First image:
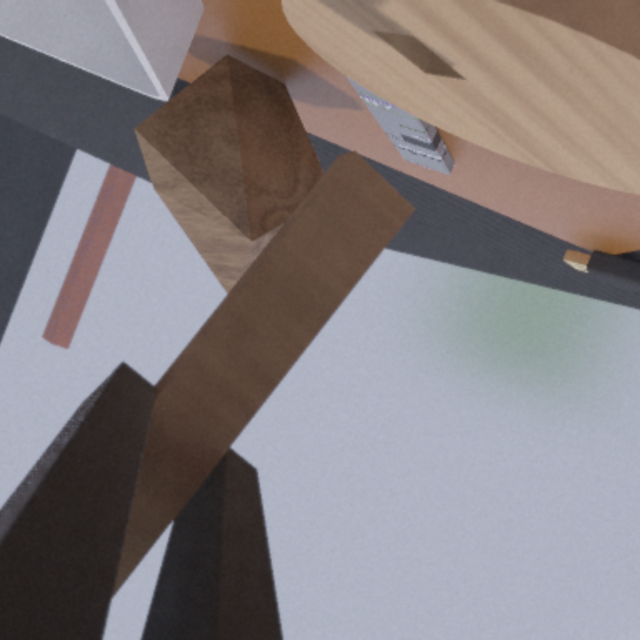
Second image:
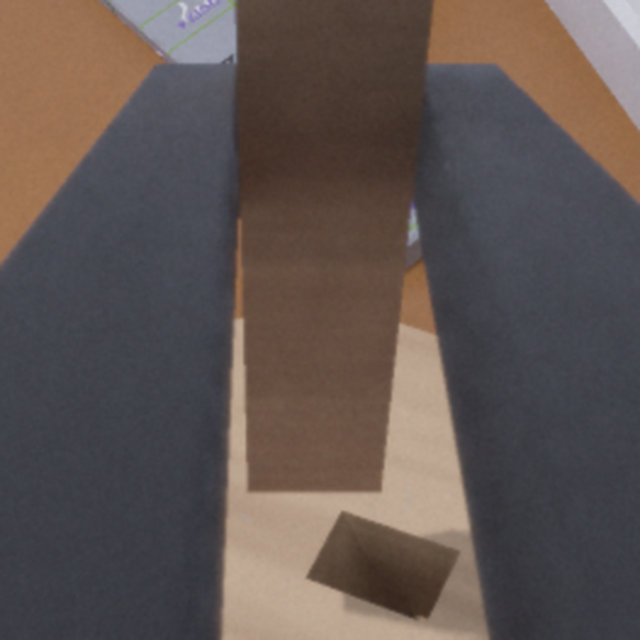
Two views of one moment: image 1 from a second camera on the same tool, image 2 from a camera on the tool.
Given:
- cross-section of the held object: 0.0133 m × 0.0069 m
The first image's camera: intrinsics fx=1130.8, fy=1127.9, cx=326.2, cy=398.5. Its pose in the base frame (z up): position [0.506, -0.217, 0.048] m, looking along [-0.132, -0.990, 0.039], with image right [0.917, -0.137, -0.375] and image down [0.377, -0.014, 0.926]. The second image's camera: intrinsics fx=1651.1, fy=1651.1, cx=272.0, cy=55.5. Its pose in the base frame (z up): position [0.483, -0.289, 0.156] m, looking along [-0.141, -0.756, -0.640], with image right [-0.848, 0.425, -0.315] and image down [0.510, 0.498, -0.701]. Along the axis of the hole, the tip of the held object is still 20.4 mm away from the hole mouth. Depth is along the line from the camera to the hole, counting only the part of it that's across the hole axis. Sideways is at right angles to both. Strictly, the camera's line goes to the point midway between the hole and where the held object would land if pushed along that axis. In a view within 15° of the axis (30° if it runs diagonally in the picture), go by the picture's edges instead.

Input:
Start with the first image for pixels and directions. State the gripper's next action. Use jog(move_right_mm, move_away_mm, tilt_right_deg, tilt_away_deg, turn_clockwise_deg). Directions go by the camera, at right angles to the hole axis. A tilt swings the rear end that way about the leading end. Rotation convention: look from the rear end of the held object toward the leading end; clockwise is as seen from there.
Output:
jog(-1.1, -0.8, 16, 12, 29)
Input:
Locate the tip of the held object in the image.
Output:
[376, 182]
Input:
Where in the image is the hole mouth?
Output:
[419, 55]
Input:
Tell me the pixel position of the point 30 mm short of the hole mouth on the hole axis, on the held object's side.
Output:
[346, 236]
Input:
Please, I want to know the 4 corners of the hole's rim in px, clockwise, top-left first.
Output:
[370, 30], [413, 35], [467, 80], [425, 73]
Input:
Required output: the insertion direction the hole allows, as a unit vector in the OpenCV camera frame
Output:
[0.38, -0.93, -0.04]
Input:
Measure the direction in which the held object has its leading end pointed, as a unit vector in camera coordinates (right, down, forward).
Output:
[0.60, -0.78, 0.17]
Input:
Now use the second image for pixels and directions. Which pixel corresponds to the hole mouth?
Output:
[382, 564]
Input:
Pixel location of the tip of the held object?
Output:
[313, 460]
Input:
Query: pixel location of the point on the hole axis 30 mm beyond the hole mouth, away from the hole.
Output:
[297, 407]
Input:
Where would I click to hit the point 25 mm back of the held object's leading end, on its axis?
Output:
[318, 326]
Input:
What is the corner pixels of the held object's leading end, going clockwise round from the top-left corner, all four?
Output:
[247, 429], [378, 429], [381, 492], [247, 492]
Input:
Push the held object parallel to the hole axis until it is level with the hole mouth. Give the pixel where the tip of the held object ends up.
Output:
[370, 563]
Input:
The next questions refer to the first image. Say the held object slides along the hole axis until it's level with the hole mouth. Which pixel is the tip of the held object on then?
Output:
[426, 59]
